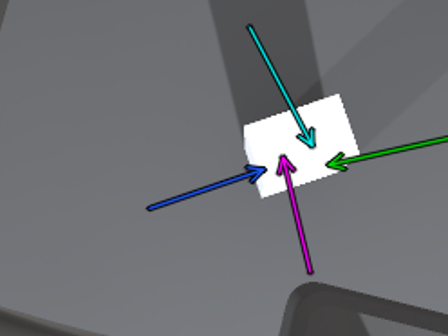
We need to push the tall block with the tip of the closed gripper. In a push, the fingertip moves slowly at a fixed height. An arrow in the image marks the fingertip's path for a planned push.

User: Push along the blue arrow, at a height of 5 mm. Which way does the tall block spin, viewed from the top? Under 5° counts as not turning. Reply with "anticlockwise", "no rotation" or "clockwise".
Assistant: no rotation
